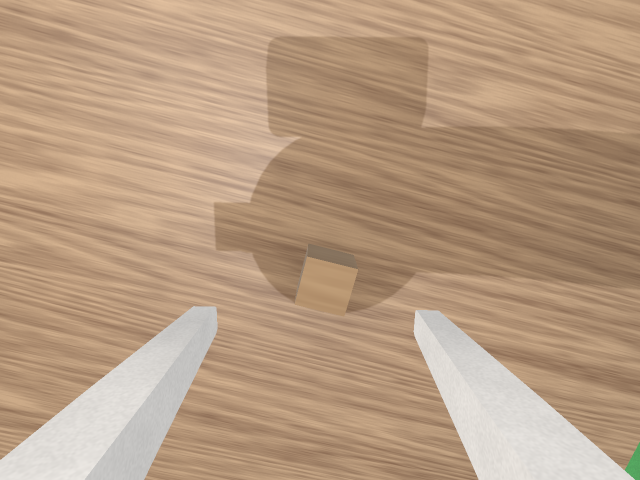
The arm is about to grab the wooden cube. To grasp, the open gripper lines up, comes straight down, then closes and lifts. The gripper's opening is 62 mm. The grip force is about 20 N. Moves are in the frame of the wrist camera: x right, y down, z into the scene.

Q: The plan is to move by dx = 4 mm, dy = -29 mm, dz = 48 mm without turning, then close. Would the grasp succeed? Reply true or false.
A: false

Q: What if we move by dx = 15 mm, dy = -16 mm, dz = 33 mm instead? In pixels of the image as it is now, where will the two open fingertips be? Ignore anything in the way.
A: (275, 262) and (431, 265)

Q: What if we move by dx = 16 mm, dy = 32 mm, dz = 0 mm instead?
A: (269, 420) and (466, 423)

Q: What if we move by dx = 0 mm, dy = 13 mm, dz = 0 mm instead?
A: (217, 360) and (414, 363)

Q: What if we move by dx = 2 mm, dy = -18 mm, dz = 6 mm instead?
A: (228, 258) and (417, 261)

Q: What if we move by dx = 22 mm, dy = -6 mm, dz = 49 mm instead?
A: (296, 281) and (437, 284)

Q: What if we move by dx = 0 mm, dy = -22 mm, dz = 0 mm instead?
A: (218, 249) and (415, 252)

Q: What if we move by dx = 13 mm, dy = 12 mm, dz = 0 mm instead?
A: (257, 357) and (454, 360)

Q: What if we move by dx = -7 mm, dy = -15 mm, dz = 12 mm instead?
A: (205, 268) and (385, 271)
